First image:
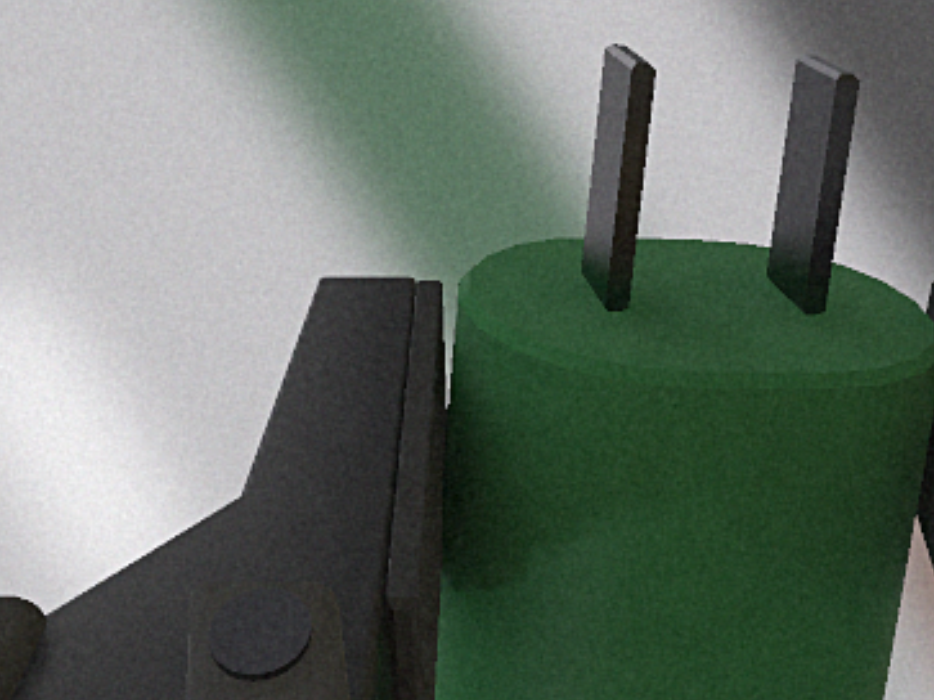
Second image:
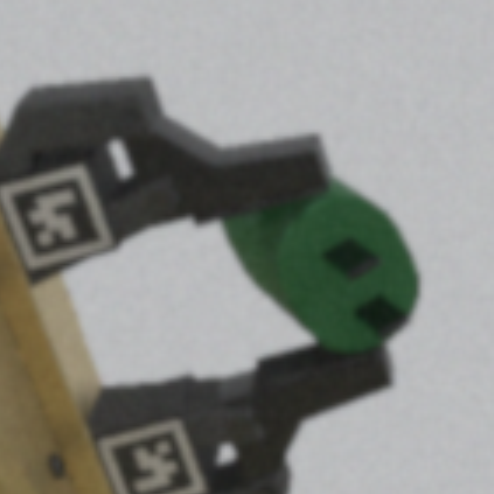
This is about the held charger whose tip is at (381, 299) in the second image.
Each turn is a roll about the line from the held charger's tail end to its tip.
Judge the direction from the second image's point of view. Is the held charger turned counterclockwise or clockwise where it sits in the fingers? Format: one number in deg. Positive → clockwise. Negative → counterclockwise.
-11
